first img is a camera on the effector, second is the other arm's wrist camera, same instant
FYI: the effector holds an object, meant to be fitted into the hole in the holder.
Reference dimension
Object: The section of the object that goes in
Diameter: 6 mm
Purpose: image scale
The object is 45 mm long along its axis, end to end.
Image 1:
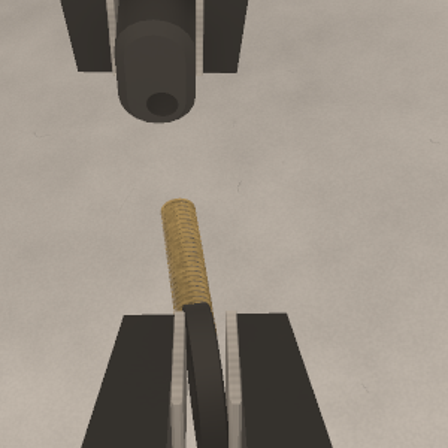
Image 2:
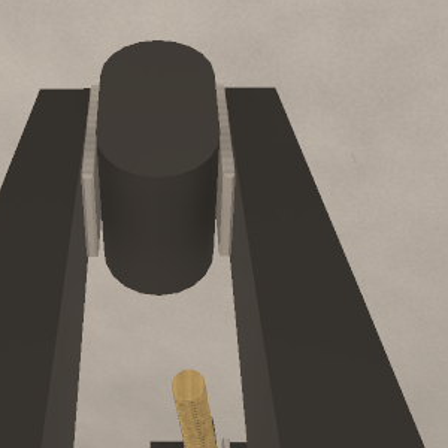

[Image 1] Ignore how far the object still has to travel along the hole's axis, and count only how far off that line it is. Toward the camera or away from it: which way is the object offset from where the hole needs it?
Toward
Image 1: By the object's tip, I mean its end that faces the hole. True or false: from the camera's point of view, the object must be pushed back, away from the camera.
True
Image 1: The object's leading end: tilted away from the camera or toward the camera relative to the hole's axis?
Away
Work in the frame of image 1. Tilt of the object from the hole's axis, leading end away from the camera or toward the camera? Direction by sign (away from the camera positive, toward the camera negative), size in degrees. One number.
2
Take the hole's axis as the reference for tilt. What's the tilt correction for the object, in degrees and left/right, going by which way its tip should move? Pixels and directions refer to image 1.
7° right
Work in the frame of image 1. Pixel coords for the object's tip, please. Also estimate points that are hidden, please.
(177, 209)
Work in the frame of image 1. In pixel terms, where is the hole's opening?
(162, 104)
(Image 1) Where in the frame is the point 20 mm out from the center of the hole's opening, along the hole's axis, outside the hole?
(159, 177)
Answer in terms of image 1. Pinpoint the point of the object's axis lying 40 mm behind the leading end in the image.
(211, 426)
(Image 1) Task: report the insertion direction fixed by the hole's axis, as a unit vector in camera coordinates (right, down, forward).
[-0.02, -0.79, 0.61]
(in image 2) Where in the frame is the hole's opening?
(165, 196)
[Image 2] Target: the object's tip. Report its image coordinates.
(188, 384)
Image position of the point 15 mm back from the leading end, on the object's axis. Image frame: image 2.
(197, 430)
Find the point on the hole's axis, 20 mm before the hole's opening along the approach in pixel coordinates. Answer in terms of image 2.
(165, 275)
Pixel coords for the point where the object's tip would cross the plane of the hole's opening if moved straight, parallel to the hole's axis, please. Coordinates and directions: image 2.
(192, 249)
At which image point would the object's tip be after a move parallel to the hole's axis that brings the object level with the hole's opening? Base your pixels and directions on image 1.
(180, 65)
